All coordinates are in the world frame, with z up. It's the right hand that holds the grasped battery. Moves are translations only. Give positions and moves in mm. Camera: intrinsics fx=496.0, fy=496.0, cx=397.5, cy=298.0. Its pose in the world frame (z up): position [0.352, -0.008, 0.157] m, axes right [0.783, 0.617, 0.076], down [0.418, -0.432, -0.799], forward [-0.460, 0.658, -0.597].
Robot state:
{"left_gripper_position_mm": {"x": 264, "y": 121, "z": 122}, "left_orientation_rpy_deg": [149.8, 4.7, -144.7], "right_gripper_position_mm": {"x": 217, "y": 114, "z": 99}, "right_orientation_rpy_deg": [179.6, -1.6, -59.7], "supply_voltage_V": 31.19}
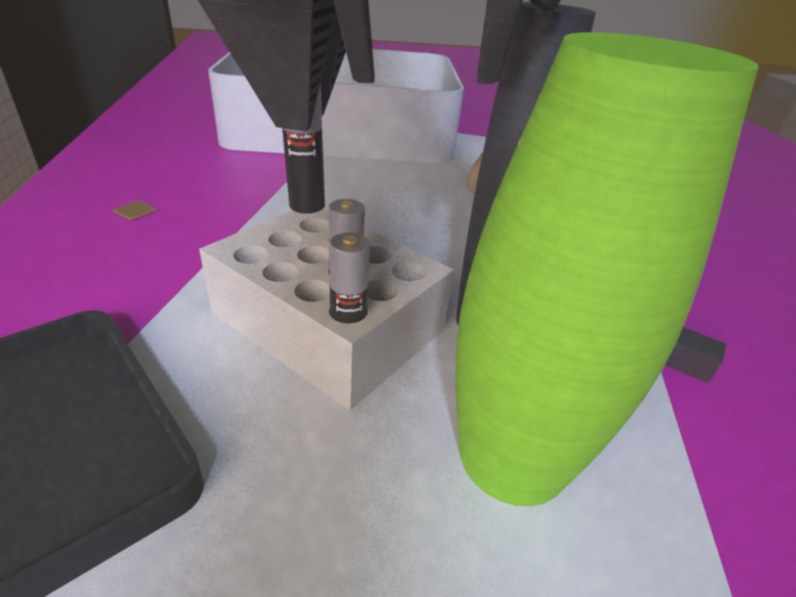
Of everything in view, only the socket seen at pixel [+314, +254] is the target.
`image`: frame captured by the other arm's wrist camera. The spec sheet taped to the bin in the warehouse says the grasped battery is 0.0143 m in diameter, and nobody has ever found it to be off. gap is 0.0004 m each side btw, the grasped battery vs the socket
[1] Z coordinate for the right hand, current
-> 99 mm

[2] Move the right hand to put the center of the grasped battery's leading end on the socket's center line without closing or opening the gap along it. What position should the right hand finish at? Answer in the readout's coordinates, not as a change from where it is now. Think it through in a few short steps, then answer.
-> Now at {"x": 217, "y": 114, "z": 99}
Move by {"x": -5, "y": 8, "z": 0}
x: 217 - 5 = 212
y: 114 + 8 = 122
z: 99 + 0 = 99
Final answer: {"x": 212, "y": 122, "z": 99}
